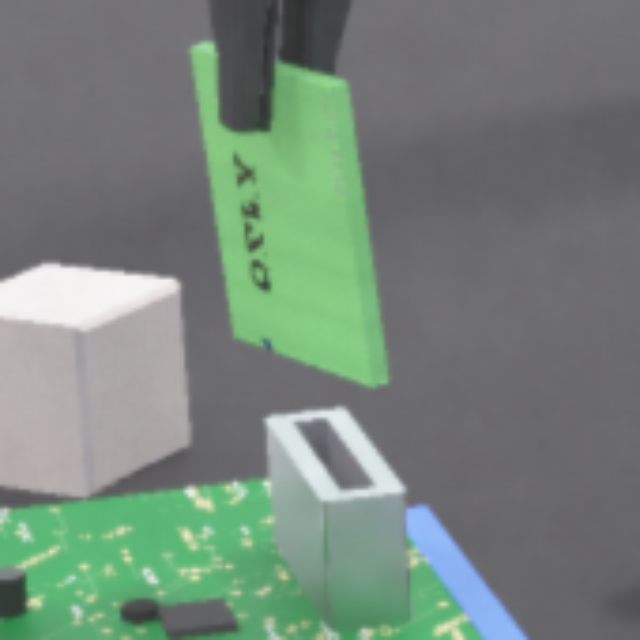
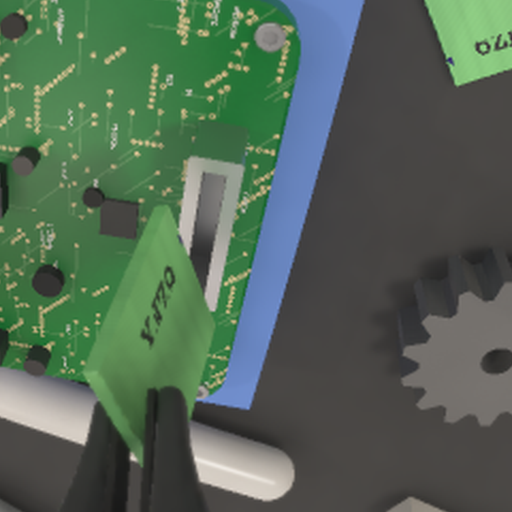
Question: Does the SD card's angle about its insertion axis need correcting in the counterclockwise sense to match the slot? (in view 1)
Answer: No.
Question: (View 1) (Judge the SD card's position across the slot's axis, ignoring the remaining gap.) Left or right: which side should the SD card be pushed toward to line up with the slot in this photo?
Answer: right
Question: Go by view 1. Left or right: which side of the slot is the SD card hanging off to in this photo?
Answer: left
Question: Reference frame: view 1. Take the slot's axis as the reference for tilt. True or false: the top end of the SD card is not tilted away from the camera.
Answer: True
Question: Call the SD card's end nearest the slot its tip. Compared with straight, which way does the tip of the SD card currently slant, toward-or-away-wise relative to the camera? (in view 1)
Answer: Away from the camera
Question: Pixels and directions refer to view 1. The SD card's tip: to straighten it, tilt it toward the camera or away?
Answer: Toward, by 5°.
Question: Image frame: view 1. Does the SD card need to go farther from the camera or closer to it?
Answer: Closer to the camera, by 1.0 mm.
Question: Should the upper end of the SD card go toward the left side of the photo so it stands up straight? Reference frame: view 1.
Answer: No
